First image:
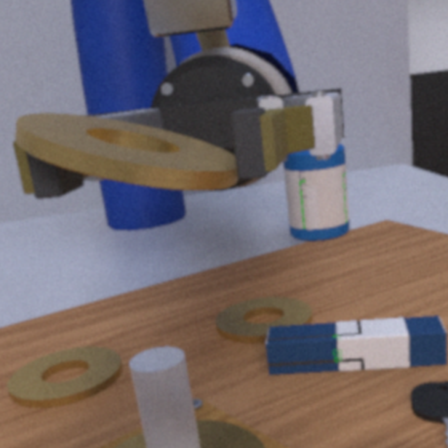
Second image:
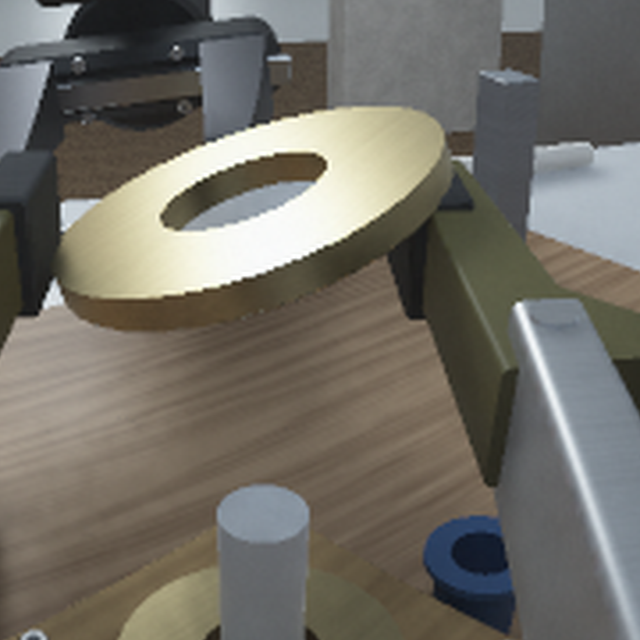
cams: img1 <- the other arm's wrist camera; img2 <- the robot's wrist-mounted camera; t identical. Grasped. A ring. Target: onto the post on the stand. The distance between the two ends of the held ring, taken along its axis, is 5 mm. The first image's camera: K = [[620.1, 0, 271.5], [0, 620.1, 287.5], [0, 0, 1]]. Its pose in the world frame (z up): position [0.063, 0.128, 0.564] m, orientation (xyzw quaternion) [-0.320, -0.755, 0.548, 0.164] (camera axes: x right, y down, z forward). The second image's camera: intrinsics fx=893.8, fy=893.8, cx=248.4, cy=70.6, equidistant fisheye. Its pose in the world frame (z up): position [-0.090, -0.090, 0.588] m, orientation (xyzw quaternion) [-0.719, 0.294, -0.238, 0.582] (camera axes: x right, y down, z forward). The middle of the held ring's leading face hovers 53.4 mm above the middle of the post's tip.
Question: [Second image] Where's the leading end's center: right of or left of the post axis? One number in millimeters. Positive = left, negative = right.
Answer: 1.6
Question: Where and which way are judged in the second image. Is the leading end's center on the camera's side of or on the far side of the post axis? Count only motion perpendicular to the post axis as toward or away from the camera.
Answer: Camera's side
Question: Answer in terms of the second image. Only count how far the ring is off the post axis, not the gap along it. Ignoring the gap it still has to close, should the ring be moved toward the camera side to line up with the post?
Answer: No
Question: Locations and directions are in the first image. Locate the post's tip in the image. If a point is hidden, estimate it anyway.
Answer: [157, 358]
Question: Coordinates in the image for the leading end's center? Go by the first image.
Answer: [131, 158]
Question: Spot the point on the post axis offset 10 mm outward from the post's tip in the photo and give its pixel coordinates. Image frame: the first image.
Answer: [150, 325]
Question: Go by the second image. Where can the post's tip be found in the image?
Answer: [263, 513]
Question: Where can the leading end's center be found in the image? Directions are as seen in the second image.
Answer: [254, 220]
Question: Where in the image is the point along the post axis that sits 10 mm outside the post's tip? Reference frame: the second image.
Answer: [263, 465]
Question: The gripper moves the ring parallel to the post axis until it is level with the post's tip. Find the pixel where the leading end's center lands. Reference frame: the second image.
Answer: [253, 530]
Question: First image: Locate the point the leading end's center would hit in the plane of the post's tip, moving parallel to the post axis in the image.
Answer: [166, 351]
